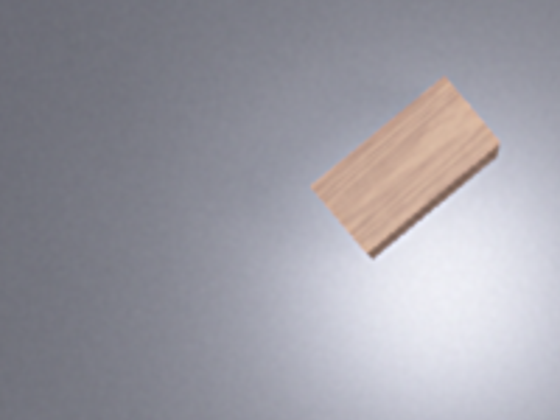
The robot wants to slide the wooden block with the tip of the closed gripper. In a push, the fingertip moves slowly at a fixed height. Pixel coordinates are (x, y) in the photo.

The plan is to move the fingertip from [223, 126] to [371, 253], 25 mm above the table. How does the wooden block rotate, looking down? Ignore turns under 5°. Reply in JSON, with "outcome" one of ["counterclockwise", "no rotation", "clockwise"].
{"outcome": "counterclockwise"}
